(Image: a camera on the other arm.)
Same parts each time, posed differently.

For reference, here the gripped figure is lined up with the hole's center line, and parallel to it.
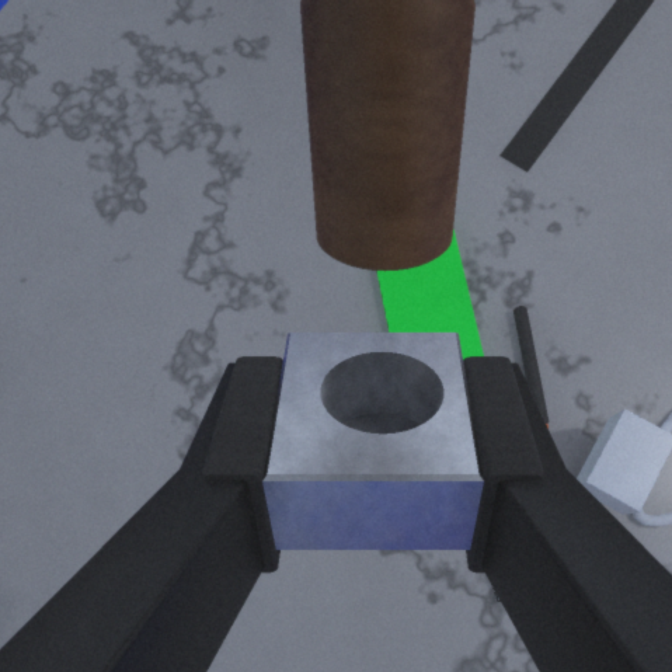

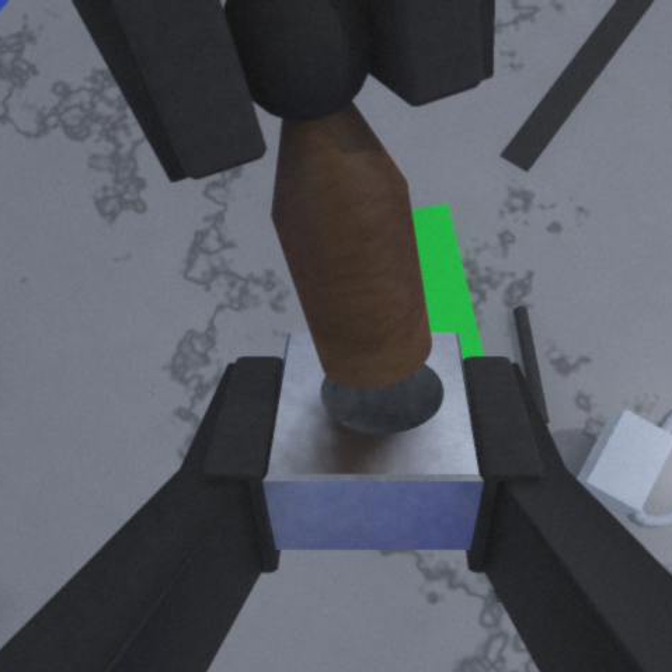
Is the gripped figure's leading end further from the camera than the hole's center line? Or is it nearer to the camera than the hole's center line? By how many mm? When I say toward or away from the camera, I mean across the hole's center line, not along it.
further, 2 mm
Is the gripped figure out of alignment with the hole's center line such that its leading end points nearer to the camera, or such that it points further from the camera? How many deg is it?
further, 2°
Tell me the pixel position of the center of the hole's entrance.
[382, 389]
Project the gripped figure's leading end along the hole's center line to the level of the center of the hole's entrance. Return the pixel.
[376, 383]
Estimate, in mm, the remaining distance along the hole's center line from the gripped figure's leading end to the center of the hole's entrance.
6 mm

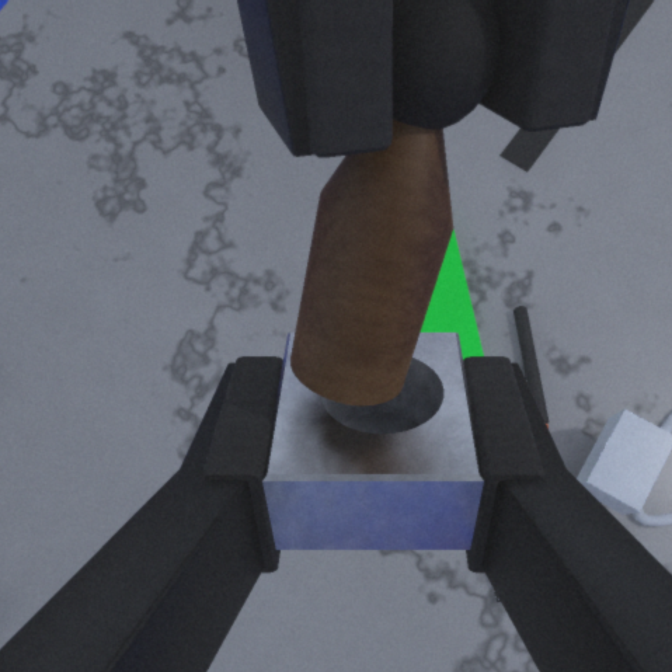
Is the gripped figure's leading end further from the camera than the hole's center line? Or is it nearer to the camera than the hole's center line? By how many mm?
nearer, 2 mm
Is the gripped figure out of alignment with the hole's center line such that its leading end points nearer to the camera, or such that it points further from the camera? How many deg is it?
nearer, 7°
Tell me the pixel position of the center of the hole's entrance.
[382, 389]
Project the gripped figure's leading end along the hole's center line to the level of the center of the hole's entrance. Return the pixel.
[347, 397]
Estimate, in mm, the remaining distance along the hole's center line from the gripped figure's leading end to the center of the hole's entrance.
5 mm

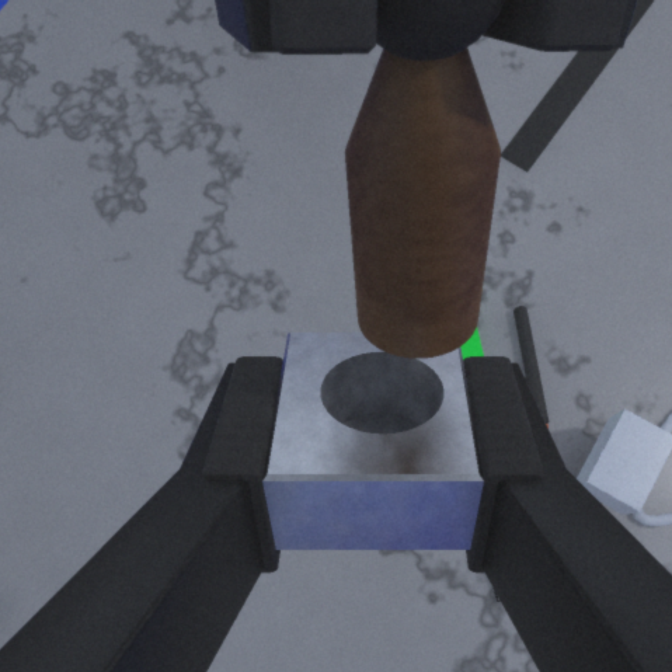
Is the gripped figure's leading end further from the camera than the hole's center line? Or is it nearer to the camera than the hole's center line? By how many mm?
further, 1 mm
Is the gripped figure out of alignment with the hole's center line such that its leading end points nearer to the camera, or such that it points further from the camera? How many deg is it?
further, 8°
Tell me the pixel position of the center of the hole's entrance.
[382, 389]
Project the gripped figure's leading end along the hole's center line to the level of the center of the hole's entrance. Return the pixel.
[413, 385]
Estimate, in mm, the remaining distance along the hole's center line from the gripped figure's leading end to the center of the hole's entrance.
12 mm

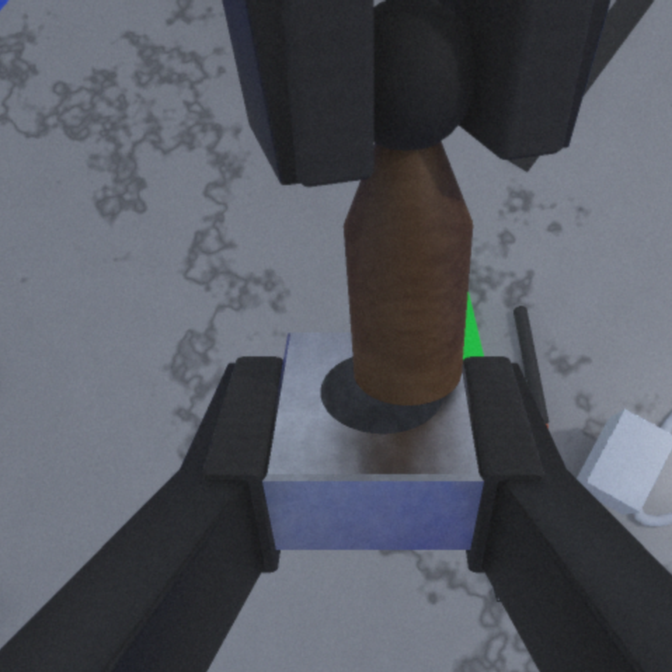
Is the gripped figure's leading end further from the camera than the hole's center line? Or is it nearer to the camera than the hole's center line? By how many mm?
further, 3 mm
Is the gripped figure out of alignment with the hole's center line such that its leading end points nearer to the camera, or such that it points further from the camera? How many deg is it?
nearer, 2°
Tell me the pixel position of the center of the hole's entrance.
[382, 389]
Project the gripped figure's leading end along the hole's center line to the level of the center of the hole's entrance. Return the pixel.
[407, 376]
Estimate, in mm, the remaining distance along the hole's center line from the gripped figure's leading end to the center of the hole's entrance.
1 mm

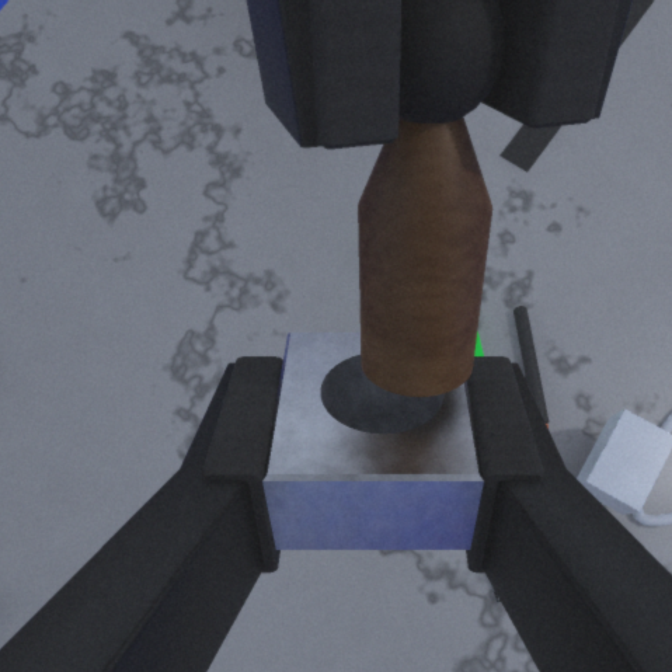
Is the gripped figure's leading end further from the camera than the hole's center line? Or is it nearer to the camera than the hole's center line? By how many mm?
further, 2 mm
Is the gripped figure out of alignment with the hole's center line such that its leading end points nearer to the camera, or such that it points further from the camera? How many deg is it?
nearer, 4°
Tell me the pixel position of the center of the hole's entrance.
[382, 389]
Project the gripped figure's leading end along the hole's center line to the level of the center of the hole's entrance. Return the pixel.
[415, 383]
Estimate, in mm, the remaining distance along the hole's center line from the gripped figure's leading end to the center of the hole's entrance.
3 mm

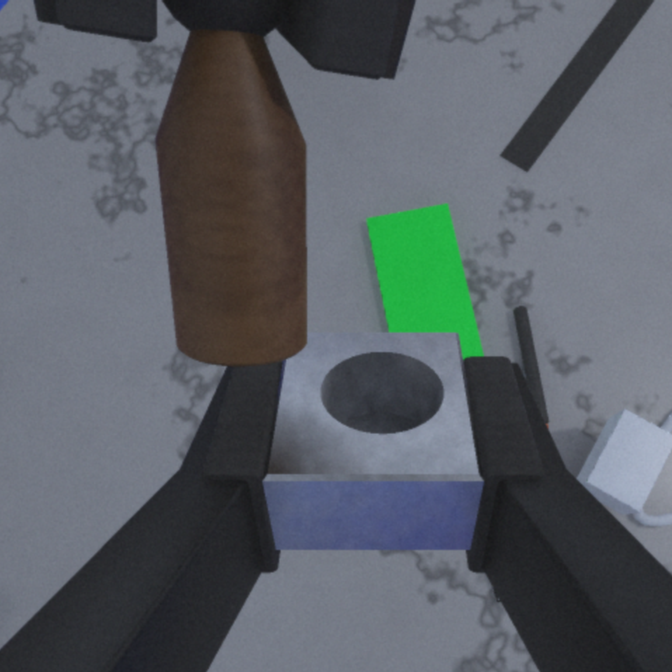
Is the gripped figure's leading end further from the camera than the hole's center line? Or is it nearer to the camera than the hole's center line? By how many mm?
nearer, 3 mm
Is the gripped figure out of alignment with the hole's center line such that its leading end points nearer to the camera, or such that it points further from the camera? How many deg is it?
nearer, 17°
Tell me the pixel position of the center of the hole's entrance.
[382, 389]
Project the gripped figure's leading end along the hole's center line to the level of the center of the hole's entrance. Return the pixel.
[256, 414]
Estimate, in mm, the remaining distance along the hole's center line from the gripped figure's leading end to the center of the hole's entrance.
12 mm

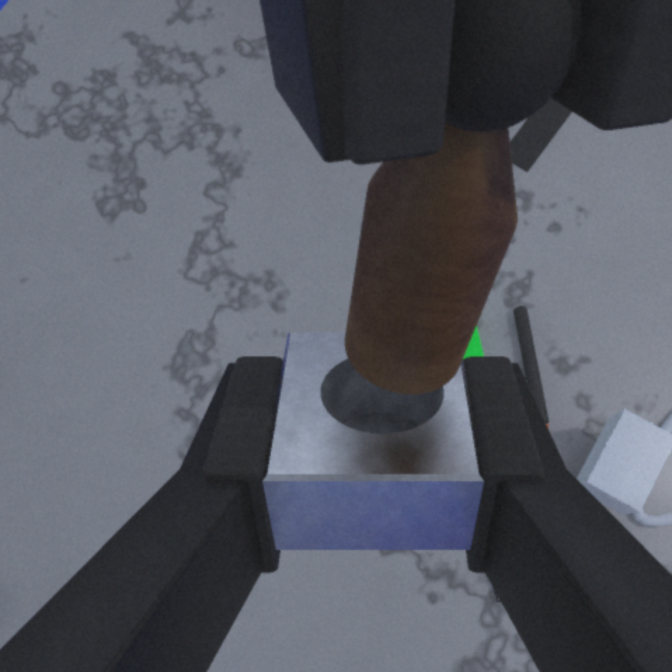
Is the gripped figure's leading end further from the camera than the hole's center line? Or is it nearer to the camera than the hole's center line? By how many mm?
nearer, 1 mm
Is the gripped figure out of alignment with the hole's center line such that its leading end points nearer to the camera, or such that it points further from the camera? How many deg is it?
further, 11°
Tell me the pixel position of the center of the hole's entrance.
[382, 389]
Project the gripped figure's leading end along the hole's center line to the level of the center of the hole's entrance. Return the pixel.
[400, 394]
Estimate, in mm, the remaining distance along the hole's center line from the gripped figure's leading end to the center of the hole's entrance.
8 mm
